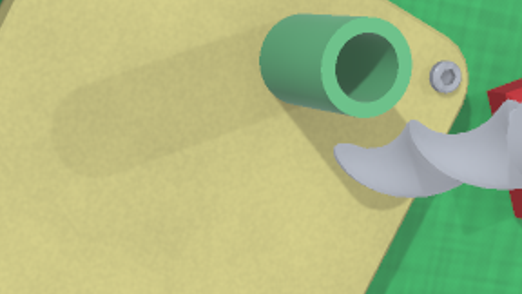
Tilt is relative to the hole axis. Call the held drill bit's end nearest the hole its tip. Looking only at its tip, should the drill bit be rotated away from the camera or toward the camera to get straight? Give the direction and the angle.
Toward the camera, 6°
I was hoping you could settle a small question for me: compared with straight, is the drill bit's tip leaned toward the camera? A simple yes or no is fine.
No
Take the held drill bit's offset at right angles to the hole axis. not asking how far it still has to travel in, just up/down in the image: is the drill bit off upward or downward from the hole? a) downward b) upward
a
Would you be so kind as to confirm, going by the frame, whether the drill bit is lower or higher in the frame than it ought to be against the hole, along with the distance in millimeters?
Lower, 11.8 mm
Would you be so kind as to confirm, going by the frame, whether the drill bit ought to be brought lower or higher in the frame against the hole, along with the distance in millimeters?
Higher, 11.8 mm
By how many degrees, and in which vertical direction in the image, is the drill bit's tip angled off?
9° down
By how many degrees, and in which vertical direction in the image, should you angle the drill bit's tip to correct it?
9° up
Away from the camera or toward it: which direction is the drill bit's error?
Toward the camera.
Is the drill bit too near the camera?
Yes
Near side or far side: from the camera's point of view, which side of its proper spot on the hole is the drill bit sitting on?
Near side
